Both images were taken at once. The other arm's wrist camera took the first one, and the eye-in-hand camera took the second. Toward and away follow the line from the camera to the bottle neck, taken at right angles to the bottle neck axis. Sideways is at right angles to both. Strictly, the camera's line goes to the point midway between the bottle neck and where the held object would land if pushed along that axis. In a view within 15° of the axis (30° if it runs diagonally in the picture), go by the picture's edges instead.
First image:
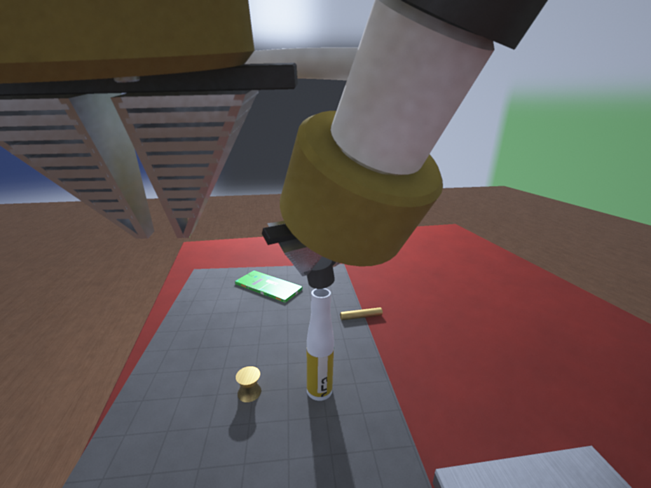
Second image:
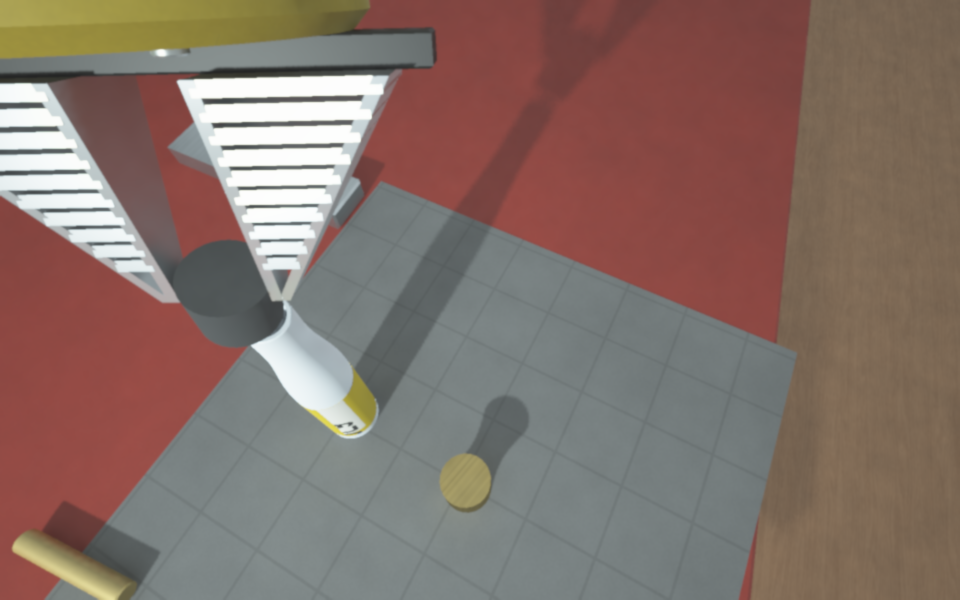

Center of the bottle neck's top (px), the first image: [321, 292]
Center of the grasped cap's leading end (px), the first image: [321, 280]
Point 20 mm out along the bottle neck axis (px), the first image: [321, 269]
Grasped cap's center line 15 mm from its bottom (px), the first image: [318, 264]
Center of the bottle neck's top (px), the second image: [264, 318]
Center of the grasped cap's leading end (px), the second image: [241, 311]
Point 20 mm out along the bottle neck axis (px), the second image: [230, 281]
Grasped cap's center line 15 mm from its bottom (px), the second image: [226, 281]
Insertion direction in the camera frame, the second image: [0.02, 0.47, 0.88]
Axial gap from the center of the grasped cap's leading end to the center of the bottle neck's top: 8.9 mm
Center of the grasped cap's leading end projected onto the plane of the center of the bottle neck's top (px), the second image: [256, 325]
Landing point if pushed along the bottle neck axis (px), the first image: [321, 290]

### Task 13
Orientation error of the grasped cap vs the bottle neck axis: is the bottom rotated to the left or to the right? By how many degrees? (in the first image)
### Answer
Right, 9°

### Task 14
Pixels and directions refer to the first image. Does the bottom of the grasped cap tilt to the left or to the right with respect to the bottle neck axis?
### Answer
Right

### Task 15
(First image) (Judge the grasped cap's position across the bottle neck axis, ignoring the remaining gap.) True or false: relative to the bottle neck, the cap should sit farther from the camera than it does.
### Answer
False

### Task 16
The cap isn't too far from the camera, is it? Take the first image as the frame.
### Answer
Yes, it is.

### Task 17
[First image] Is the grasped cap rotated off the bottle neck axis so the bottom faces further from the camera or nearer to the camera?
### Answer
Further

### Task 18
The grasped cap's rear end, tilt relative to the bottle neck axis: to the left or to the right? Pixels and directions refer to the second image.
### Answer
Right
